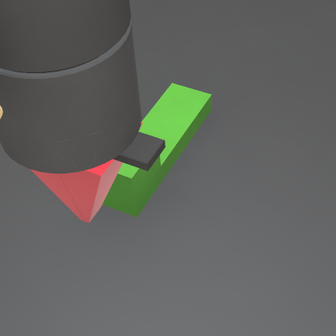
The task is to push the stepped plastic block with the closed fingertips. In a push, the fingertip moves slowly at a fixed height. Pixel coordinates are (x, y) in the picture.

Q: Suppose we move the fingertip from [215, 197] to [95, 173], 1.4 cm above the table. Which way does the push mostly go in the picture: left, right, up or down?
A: left

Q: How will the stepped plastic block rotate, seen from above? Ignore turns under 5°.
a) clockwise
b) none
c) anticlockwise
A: a
